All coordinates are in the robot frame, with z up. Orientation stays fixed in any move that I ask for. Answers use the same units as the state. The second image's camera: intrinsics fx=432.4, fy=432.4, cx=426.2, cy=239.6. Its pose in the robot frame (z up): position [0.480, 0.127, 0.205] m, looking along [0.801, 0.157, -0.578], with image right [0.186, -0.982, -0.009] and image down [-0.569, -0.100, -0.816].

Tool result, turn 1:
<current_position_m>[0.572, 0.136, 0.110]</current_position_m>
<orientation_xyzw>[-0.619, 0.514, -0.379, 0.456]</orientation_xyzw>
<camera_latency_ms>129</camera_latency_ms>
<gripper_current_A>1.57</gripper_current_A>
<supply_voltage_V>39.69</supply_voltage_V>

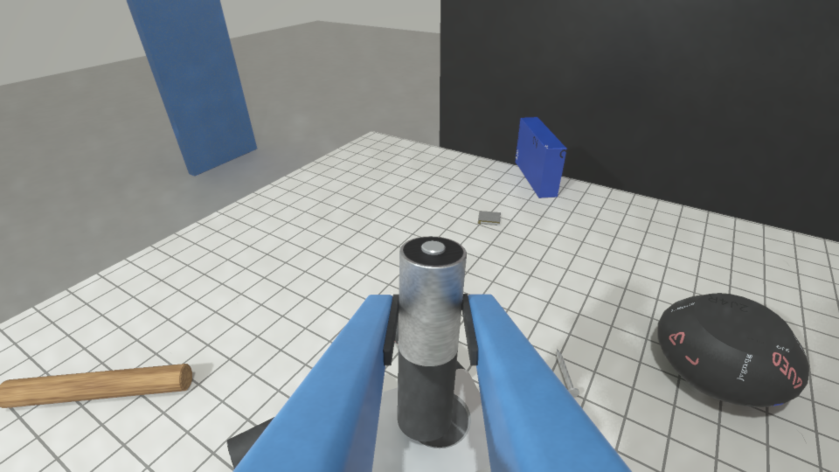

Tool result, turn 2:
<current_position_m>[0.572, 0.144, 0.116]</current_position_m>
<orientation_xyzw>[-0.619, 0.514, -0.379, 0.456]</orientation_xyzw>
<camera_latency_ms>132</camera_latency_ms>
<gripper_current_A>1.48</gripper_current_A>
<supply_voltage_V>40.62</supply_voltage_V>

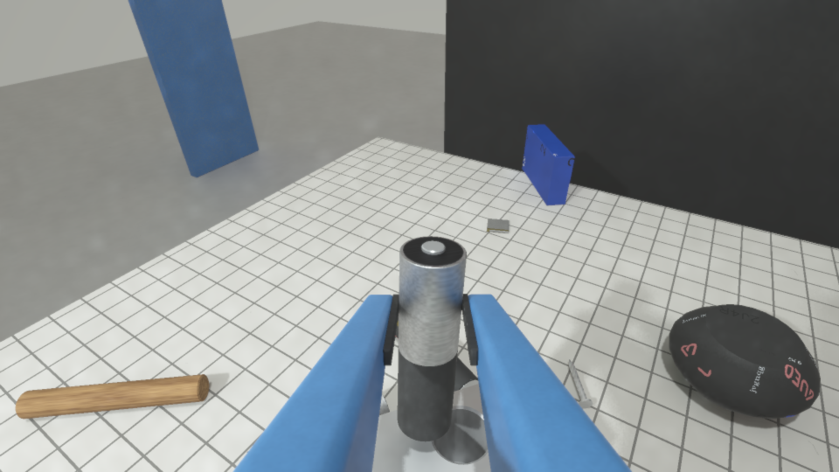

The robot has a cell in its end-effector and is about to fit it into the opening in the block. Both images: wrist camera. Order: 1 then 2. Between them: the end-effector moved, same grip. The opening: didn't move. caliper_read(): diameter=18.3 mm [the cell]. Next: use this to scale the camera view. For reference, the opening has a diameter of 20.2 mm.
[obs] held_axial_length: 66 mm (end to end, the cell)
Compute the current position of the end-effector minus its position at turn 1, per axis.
[0.000, 0.008, 0.006]
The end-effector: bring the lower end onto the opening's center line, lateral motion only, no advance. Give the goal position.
[0.574, 0.131, 0.116]
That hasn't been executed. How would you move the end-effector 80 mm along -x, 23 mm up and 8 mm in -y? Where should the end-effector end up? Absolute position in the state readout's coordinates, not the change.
[0.492, 0.136, 0.139]
